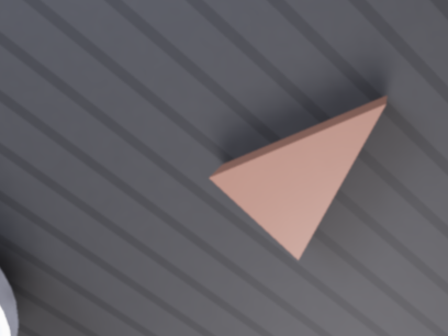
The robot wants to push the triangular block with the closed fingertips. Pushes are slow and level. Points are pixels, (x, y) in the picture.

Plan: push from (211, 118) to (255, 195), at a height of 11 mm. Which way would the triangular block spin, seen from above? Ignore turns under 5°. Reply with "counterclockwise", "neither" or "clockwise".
counterclockwise
